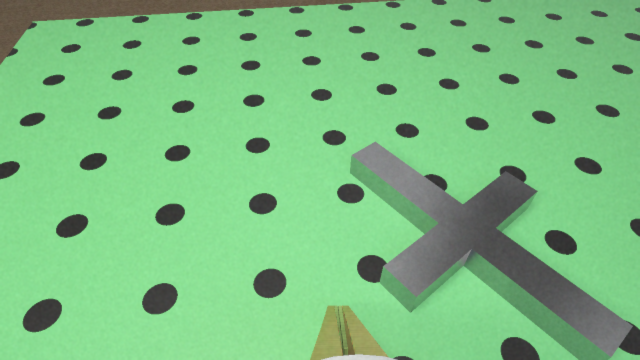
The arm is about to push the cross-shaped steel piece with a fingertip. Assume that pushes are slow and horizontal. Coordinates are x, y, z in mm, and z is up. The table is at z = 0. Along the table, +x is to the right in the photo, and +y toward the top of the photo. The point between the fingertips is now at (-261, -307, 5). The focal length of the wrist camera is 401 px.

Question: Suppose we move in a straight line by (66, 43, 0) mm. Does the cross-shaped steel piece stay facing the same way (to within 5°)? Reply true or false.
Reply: true

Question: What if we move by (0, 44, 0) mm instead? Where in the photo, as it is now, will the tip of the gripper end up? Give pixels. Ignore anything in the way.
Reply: (335, 234)

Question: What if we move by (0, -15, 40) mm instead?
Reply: (344, 308)

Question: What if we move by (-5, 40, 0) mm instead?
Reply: (325, 240)

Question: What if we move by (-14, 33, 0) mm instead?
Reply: (307, 252)
